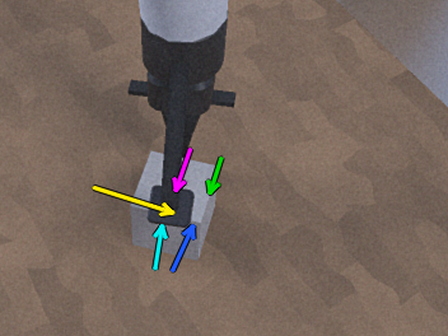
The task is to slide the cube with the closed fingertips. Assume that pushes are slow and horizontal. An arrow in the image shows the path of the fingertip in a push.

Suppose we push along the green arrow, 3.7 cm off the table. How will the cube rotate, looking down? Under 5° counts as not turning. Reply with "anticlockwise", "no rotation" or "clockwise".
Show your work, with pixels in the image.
The push goes from (221, 158) to (210, 192).
In the image, it goes mostly down.
The center of mass is at (174, 206). Projected to the push's height, it's at (174, 201).
The push's line passes right of the center of mass.
Pushing down, right of the center of mass, turns it clockwise.
Answer: clockwise
